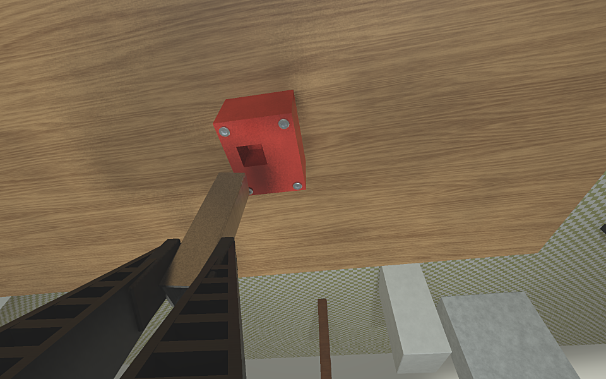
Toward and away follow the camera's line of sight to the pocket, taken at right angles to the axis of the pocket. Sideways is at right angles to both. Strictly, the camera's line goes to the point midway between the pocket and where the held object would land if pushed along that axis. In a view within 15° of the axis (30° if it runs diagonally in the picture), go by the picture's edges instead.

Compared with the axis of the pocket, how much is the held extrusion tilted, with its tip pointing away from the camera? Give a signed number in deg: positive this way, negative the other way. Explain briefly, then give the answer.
Tip at (234, 183)
50 mm back along its center line: (201, 260)
If it were straight, that would be at (209, 266)
The difference has a component of 3.5 px towards the camera
At about 1.27 px/mm, that's 3.5 / 1.27 = 2.8 mm
Its rear end leans asin(2.8 / 50) = 3° that way, so its tip points away from the camera
Answer: +3
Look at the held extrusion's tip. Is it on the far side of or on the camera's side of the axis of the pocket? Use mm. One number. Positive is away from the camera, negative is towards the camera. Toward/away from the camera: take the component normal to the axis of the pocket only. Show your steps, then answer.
Tip at (234, 183), pocket at (252, 155)
Gap along the axis ≈ 30.6 mm
Pushed straight in, it lands at (244, 151)
Its miss has a component of 1.7 px towards the camera
Scale that way ≈ 1.25 px/mm
Offset = 1.7 / 1.25 = 1.4 mm
Answer: -1.4
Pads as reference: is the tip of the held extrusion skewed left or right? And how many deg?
4° right
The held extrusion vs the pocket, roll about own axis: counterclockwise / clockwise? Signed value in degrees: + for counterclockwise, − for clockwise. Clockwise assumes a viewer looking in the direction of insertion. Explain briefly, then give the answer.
Across its tip, its midline runs from (220, 183) to (247, 184)
Matched to the pocket, that would run from (221, 184) to (247, 182)
So it's rolled about 8° clockwise
Answer: -8
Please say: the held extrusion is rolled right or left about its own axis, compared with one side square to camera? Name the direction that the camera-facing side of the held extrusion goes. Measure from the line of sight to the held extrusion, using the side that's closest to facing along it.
Left
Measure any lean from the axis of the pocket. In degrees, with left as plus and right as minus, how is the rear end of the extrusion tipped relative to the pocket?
+4°
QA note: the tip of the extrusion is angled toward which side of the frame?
Right
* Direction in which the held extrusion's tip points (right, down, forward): [0.05, -0.63, 0.78]
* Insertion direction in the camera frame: [0.00, -0.68, 0.73]
